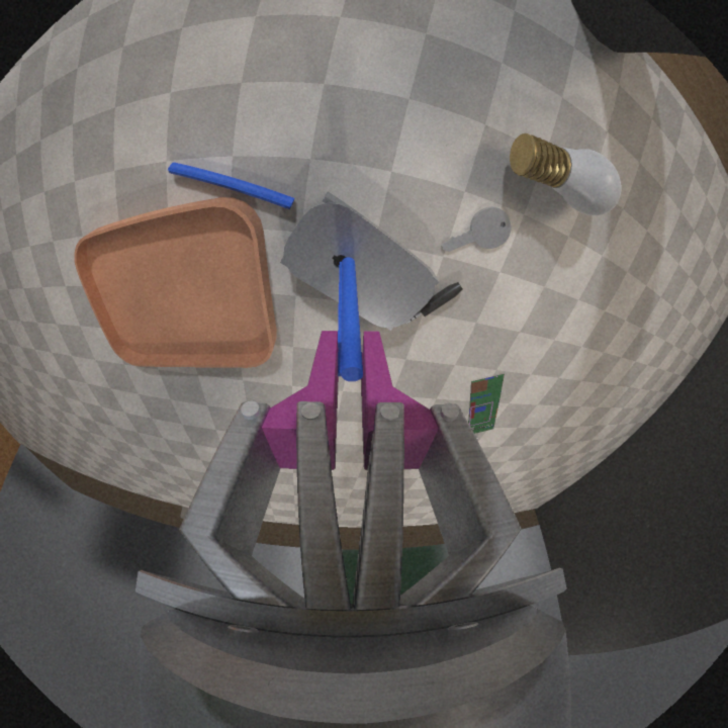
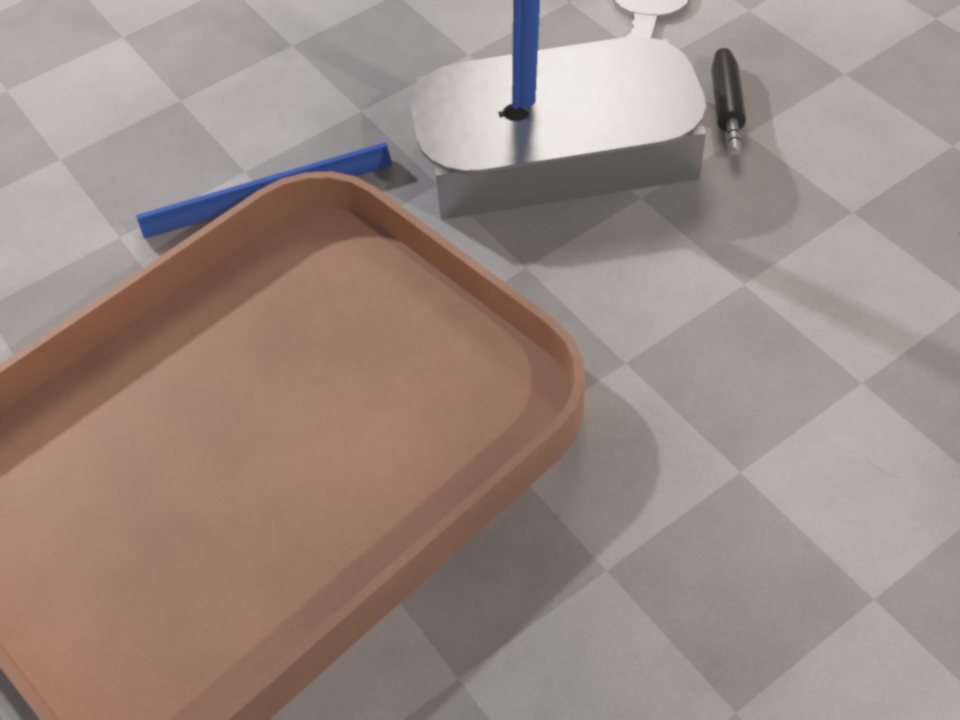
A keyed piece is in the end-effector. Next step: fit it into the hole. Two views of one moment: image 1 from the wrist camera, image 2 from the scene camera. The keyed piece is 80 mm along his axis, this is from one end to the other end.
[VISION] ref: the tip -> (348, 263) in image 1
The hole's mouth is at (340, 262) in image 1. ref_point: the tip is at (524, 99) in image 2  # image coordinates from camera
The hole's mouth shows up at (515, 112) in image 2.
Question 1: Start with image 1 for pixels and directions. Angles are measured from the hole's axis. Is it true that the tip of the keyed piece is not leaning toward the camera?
No
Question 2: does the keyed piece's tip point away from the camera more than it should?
no
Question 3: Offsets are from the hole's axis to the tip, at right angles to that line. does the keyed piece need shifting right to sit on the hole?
no
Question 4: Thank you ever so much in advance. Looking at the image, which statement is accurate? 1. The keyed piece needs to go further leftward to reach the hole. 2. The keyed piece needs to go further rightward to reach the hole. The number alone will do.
1
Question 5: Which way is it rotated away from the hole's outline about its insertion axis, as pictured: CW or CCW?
CCW
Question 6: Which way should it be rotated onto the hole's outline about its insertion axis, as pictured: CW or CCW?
CW
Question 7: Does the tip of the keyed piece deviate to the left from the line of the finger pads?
yes
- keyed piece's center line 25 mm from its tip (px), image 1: (349, 286)
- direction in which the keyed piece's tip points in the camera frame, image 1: [-0.06, -0.72, 0.69]
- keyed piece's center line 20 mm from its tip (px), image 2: (525, 47)
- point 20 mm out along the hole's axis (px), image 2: (513, 59)
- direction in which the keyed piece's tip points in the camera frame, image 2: [0.01, 0.57, 0.82]
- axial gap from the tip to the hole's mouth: 2.1 mm
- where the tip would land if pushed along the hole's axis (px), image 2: (524, 105)
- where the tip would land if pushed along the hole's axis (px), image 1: (348, 261)
